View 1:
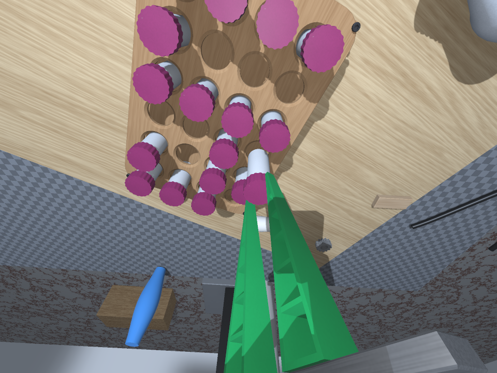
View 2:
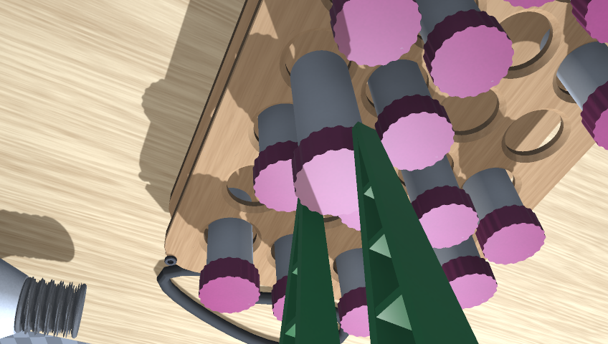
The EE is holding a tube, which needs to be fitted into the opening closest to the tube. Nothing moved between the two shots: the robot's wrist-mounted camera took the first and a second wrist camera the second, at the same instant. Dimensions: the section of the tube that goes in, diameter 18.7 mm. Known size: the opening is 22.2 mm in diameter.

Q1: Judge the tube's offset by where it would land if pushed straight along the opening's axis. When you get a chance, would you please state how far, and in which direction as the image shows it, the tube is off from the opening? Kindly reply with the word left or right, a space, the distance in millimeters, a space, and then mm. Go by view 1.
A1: right 1 mm
